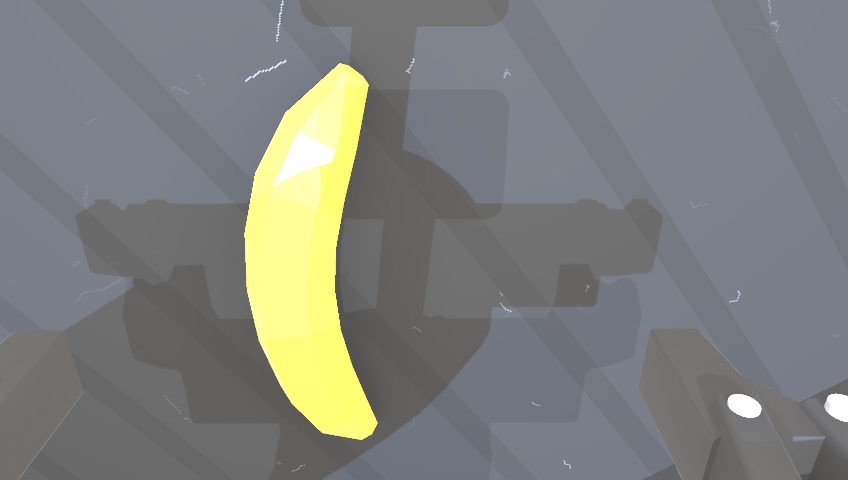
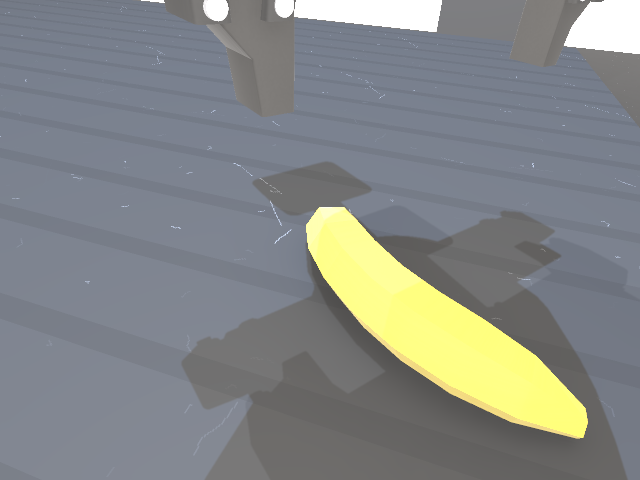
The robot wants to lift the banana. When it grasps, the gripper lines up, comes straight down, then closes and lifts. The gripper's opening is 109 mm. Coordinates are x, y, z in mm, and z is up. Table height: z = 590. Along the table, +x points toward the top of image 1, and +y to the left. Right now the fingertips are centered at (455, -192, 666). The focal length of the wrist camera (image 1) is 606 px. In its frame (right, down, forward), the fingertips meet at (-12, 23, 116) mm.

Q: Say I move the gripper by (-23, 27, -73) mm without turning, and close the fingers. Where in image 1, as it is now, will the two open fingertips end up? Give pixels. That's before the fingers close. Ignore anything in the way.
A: (123, 276) and (469, 275)

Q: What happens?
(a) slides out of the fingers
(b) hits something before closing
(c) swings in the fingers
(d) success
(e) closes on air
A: d

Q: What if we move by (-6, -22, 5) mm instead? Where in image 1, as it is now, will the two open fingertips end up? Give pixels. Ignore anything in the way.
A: (186, 406) and (764, 404)

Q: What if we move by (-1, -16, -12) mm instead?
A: (182, 330) and (698, 328)

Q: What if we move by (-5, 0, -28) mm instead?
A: (139, 306) and (601, 305)

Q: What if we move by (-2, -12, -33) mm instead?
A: (197, 283) and (648, 282)
